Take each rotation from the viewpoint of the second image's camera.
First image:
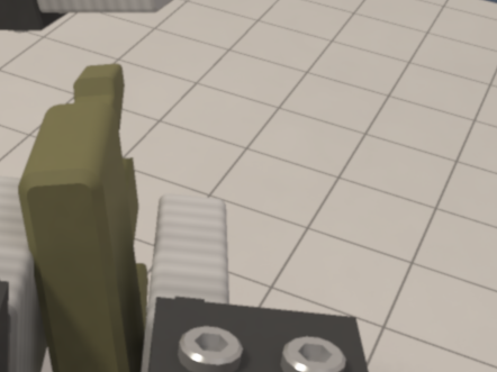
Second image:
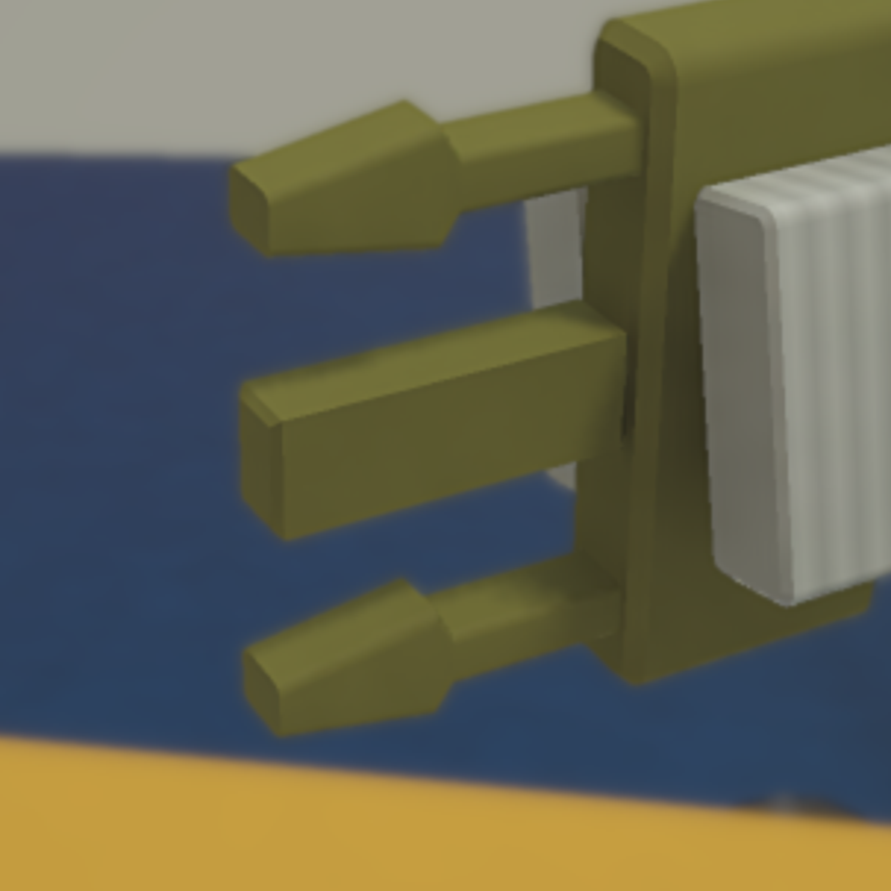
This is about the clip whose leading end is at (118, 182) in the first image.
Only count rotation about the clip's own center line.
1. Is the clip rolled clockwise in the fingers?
Yes
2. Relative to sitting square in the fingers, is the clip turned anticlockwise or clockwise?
Clockwise
